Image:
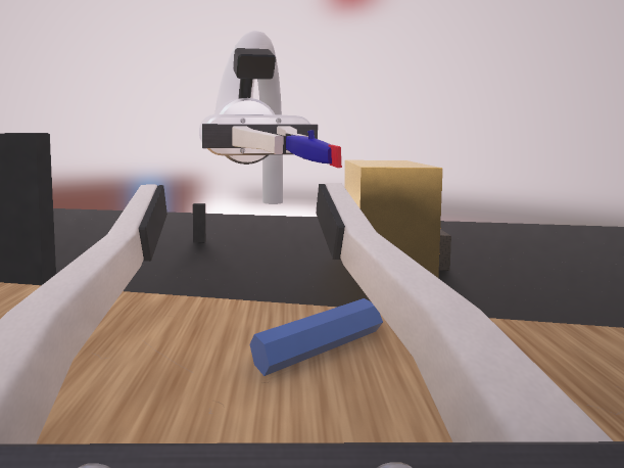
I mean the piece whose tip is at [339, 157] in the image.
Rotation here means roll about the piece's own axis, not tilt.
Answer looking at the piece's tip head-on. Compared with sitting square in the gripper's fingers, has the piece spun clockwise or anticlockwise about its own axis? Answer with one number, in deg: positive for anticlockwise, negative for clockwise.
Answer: +7
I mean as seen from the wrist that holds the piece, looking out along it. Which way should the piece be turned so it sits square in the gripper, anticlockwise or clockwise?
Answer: Anticlockwise
